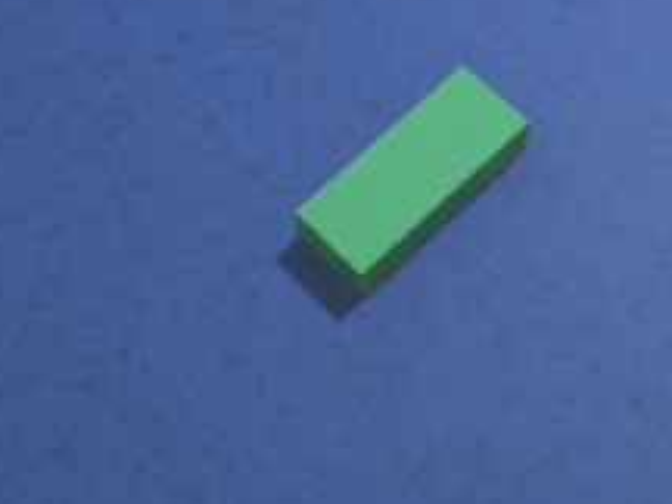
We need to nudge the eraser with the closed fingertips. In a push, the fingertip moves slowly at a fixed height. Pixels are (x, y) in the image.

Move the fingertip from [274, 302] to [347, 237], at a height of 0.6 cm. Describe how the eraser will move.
It slides along with almost no turn.
